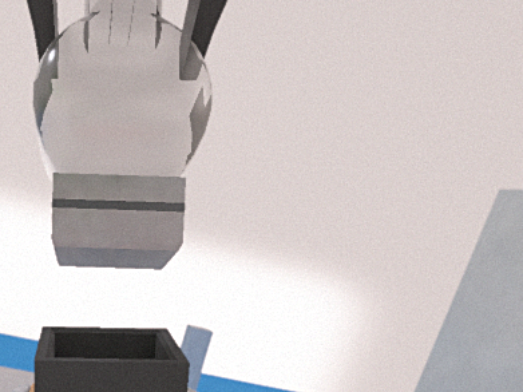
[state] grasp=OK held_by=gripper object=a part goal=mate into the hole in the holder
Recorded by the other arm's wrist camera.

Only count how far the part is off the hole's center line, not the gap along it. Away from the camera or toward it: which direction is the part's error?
Toward the camera.
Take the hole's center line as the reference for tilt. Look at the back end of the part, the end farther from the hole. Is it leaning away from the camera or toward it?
Away
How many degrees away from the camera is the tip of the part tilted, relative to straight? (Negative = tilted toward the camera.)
-16°
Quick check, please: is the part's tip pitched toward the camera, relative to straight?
Yes
